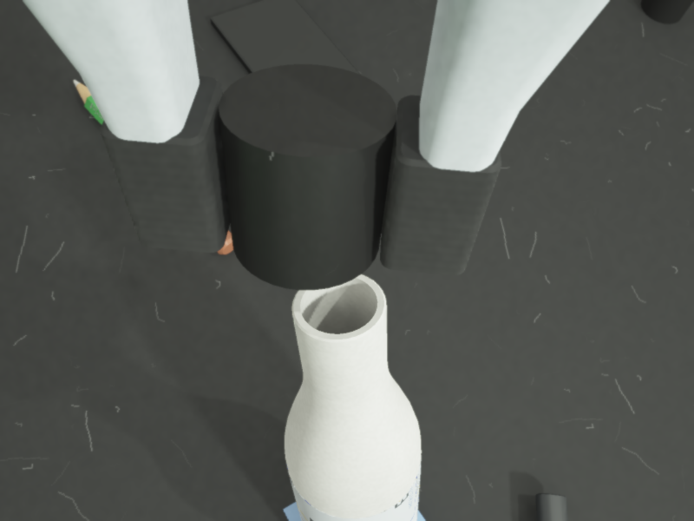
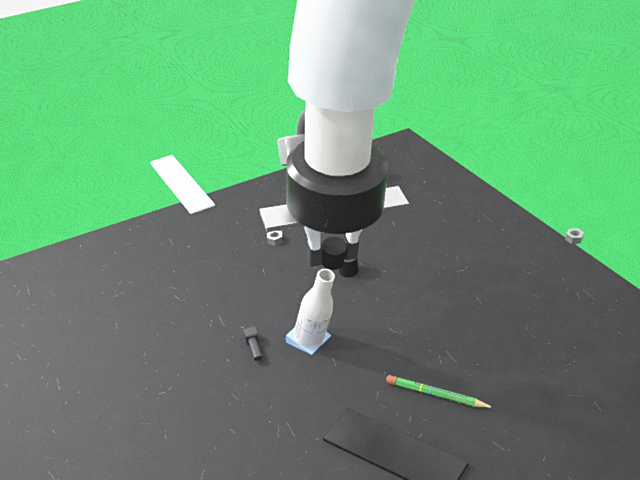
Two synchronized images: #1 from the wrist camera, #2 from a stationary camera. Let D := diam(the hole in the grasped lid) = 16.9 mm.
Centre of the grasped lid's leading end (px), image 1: [306, 237]
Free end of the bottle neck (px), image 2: [326, 275]
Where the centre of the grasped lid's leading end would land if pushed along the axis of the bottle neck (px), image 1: [317, 313]
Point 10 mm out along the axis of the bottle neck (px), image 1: [334, 258]

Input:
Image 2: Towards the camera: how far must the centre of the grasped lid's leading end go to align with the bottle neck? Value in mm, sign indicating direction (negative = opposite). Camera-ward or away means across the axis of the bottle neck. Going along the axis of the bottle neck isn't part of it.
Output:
3.5

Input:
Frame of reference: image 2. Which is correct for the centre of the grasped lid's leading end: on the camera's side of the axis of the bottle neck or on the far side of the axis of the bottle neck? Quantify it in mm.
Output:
Far side, 3.5 mm
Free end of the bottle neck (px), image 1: [338, 303]
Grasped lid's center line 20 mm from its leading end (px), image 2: [334, 245]
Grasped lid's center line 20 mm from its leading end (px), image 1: [308, 107]
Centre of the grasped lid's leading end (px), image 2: [332, 260]

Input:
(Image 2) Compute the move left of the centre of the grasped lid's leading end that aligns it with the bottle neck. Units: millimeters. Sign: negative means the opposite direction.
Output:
1.8

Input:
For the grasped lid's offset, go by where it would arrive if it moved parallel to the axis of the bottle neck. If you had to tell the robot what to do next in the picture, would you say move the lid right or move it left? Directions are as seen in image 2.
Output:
I'd say move it left.
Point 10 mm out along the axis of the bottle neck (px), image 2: [328, 267]

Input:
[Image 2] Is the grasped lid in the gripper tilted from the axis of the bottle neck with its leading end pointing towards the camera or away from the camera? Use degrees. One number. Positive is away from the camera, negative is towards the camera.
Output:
4
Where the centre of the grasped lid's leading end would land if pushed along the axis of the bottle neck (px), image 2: [328, 272]

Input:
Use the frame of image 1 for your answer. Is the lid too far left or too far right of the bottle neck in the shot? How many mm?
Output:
Left, 3.6 mm

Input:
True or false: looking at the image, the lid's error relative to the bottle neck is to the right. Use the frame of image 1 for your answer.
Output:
False
